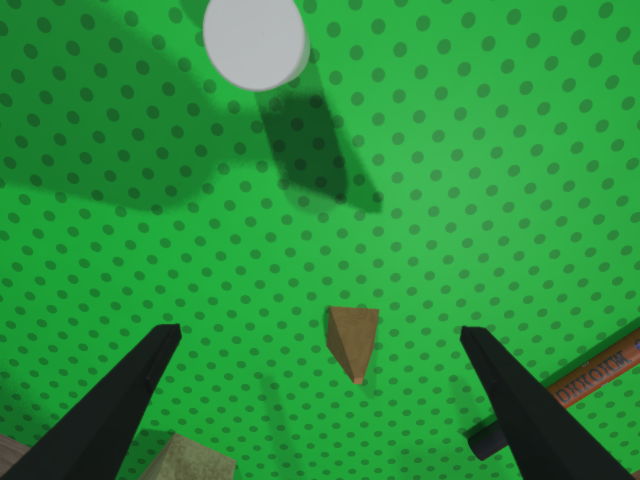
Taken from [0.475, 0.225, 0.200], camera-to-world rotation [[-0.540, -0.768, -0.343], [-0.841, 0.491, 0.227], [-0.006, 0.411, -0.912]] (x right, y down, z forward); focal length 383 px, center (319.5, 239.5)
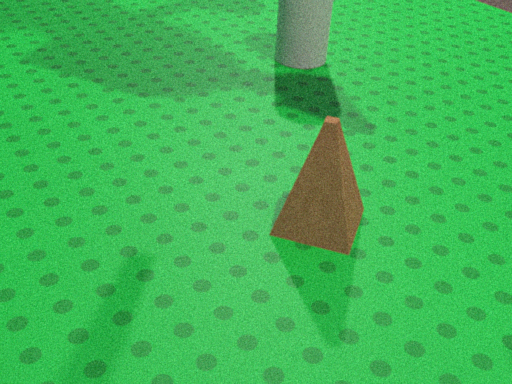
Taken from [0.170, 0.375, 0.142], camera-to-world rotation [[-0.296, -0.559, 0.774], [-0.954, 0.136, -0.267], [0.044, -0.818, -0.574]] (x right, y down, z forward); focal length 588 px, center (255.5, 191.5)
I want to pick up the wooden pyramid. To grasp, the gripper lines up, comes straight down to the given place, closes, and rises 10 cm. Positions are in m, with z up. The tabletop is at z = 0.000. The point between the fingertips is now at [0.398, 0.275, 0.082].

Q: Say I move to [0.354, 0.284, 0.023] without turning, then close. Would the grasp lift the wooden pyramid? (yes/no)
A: no

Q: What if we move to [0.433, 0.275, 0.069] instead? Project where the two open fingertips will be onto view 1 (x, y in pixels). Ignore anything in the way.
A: [131, 246] and [411, 248]

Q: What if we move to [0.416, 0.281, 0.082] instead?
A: [137, 304] and [425, 307]
